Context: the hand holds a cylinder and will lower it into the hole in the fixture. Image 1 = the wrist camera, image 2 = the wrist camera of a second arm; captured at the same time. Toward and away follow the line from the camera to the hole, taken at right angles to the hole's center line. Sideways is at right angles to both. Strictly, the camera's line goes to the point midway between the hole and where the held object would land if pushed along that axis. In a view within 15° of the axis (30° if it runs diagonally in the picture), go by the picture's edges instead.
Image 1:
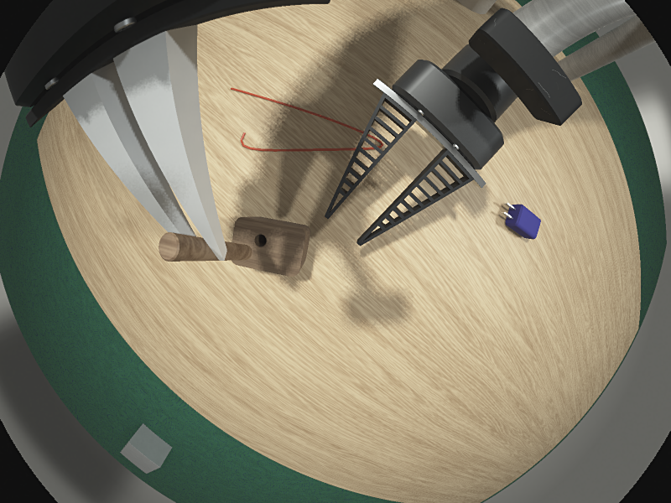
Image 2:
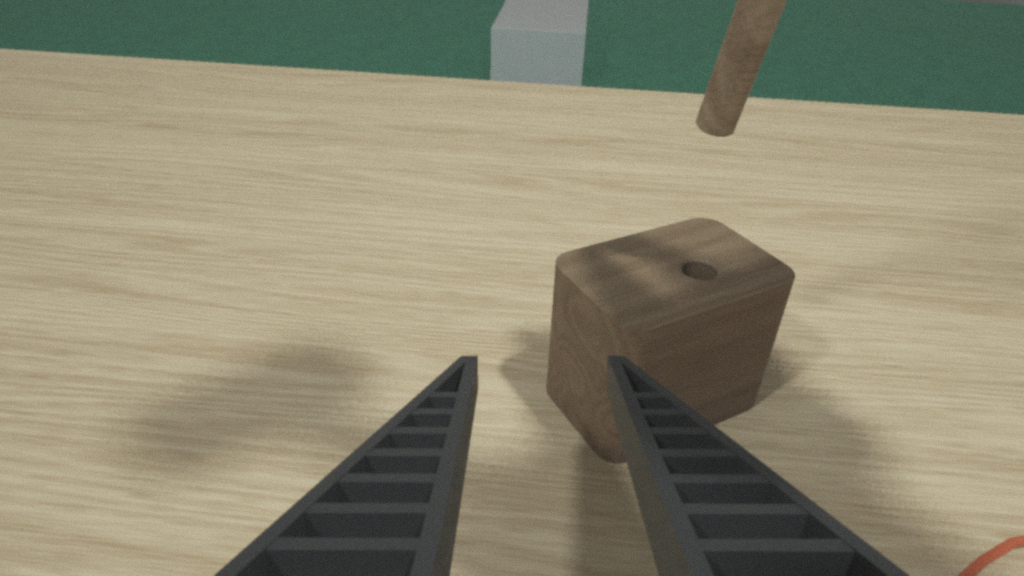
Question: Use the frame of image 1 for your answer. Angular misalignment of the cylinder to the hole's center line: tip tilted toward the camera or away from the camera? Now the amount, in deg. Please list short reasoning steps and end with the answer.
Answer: Tip at (245,252)
50 mm back along its center line: (210,249)
If it were straight, that would be at (211,267)
The difference has a component of 5.3 px toward the camera
At about 1.7 px/mm, that's 5.3 / 1.7 = 3.1 mm
Its tail end leans asin(3.1 / 50) = 4° that way, so its tip points away from the camera
=> 4° away

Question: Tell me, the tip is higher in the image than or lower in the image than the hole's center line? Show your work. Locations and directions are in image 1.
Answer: Tip at (245,252), hole at (260,240)
Gap along the axis ≈ 43.5 mm
Pushed straight in, it lands at (262,244)
Its miss has a component of 4.8 px down in the image
Scale that way ≈ 1.16 px/mm
Offset = 4.8 / 1.16 = 4.1 mm
=> lower

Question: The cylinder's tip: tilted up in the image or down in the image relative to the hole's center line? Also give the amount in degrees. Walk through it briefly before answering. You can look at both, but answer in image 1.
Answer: Tip at (245,252)
50 mm back along its center line: (210,249)
If it were straight, that would be at (211,267)
The difference has a component of 16.7 px up in the image
At about 2.06 px/mm, that's 16.7 / 2.06 = 8.1 mm
Its tail end leans asin(8.1 / 50) = 9° that way, so its tip points down in the image
=> 9° down

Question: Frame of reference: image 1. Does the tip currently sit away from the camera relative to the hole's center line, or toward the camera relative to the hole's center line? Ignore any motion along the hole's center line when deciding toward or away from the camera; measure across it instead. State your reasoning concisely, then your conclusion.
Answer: Image 1: tip at (245,252), hole at (260,240)
Image 2: tip at (714,128), hole at (700,268)
Let g be the gap along the axis, d the offset away from image 1's camera, and s the offset downward in image 1
s ≈ 4.2 mm
In image 1 it looks 12.4 mm out along the axis: 0.31 g + 0.95 d - 0.03 s = 12.4
In image 2 it looks 37.2 mm out along the axis: 0.86 g + 0.51 d + 0.11 s = 37.2
Solving: g = 43.3 mm, d = -0.9 mm
=> toward
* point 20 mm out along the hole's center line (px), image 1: (252,243)
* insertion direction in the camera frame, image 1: [-0.03, -0.13, 0.99]
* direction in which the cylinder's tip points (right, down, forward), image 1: [-0.04, 0.04, 1.00]
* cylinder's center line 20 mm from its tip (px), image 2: (741,55)
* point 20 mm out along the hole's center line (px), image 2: (713,209)
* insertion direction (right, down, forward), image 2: [-0.03, 0.82, 0.57]
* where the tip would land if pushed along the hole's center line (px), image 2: (685,266)
